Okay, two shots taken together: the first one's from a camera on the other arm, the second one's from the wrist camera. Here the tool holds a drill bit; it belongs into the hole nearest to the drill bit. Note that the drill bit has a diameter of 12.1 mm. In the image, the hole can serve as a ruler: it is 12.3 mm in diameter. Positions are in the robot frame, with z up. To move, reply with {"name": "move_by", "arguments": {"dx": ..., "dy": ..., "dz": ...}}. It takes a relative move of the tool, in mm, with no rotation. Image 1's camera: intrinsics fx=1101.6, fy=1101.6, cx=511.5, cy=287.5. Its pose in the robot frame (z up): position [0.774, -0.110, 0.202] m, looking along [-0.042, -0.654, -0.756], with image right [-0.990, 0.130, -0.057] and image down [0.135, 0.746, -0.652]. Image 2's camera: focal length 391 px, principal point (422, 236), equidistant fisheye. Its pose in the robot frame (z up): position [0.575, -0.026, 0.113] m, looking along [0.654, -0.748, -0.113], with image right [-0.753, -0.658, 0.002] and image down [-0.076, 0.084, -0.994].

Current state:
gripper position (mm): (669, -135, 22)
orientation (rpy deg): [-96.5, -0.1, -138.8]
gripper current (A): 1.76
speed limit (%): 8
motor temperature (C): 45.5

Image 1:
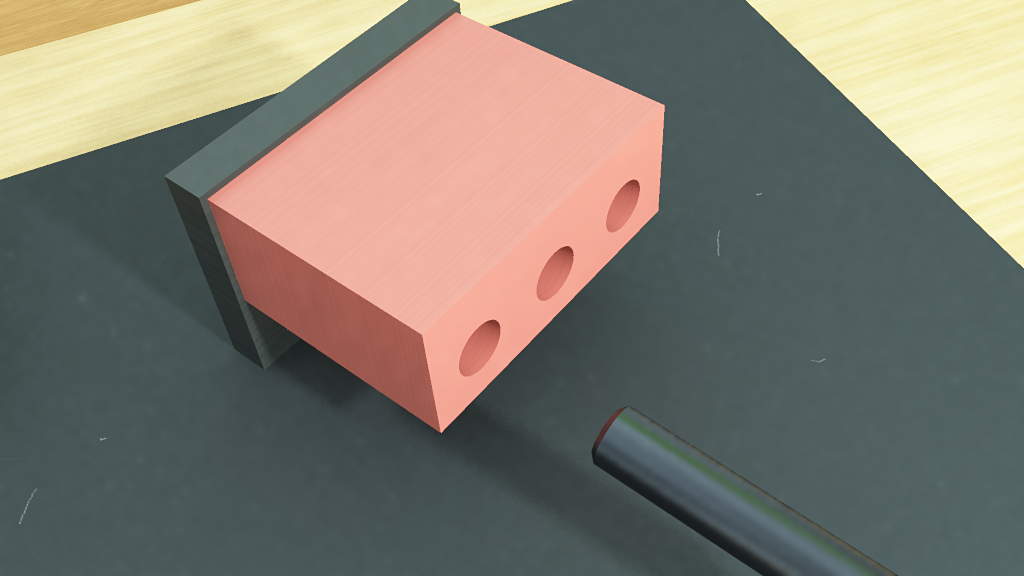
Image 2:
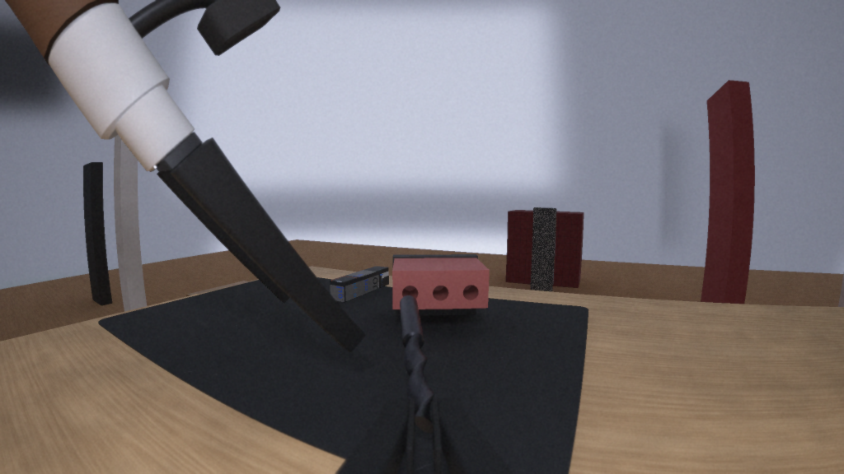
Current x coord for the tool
669 mm
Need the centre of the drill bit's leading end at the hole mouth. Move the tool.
{"name": "move_by", "arguments": {"dx": 20, "dy": -23, "dz": -1}}
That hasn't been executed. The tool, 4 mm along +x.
{"name": "move_by", "arguments": {"dx": 4, "dy": 0, "dz": 0}}
